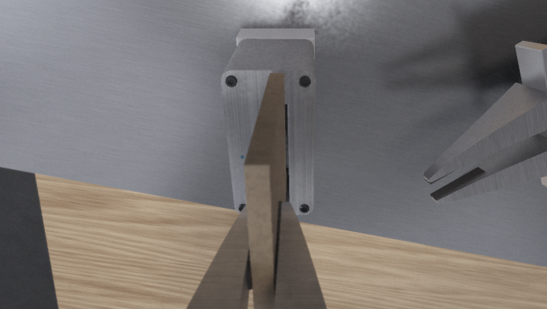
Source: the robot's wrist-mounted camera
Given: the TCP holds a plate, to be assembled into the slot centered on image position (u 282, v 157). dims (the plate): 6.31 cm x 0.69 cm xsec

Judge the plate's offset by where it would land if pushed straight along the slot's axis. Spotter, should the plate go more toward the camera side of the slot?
No
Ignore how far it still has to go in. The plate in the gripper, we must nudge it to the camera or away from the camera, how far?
Away from the camera, 20 mm.
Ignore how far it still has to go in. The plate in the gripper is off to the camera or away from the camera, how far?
To the camera, 20 mm.
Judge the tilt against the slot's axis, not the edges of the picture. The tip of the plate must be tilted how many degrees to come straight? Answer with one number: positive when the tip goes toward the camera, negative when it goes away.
+5°
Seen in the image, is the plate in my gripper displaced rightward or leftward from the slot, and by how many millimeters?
Leftward, 3 mm
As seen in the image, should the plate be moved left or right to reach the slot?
Right
